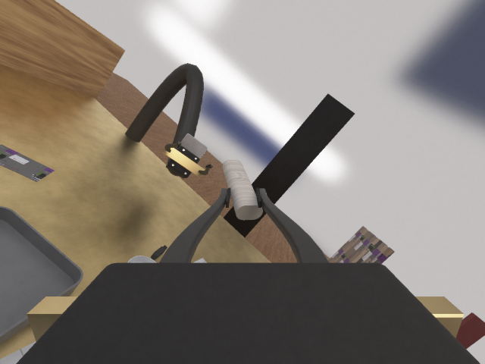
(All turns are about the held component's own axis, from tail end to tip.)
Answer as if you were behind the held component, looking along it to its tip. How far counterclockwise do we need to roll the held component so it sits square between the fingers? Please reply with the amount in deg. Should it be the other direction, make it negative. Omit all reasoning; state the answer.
9
